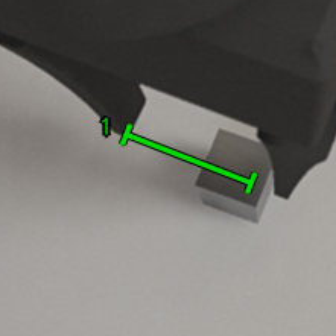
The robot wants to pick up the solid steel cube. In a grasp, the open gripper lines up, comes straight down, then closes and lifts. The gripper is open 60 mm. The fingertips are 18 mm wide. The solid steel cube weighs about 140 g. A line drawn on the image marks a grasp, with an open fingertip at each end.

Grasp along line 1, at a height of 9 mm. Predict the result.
A finger hits the solid steel cube on the way in.
